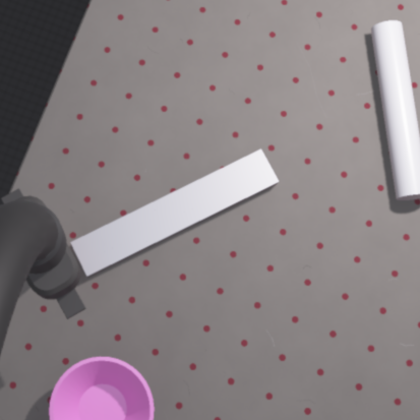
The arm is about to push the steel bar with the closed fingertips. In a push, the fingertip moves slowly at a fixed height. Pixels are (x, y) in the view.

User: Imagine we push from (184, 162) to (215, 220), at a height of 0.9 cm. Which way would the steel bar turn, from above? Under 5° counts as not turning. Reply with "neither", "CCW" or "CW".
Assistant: CW
